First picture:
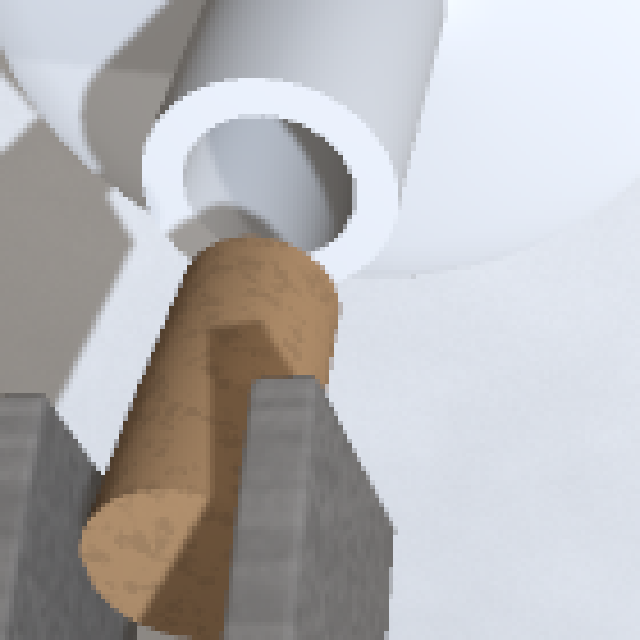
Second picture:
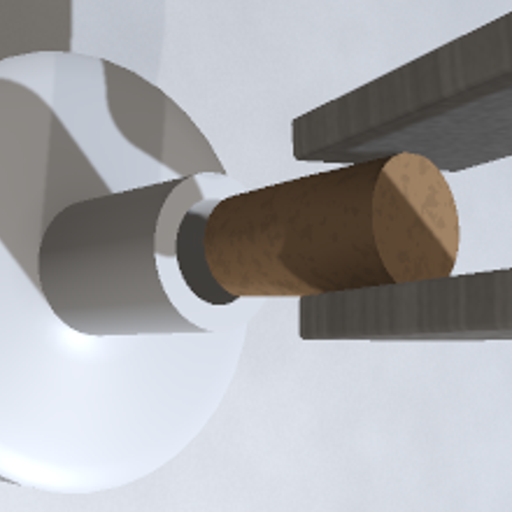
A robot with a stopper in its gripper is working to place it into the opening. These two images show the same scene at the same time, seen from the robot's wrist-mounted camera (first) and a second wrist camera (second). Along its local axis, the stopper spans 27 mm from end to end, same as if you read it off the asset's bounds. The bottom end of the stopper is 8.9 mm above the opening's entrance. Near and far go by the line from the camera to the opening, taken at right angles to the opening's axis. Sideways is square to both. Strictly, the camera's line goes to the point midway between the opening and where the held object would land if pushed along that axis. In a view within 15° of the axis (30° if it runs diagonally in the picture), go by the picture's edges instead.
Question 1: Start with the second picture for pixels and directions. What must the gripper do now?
Move the stopper 3.5 mm further from the camera. Then guide it straight in.
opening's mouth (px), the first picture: [268, 188]
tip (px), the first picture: [260, 300]
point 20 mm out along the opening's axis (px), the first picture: [213, 364]
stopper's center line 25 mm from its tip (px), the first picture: [189, 549]
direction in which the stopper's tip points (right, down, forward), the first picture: [0.01, -0.68, 0.73]
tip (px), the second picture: [242, 246]
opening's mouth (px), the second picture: [217, 251]
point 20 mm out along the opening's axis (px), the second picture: [331, 236]
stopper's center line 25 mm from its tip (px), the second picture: [405, 224]
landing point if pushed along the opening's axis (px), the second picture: [195, 252]
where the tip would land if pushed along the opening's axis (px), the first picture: [282, 225]
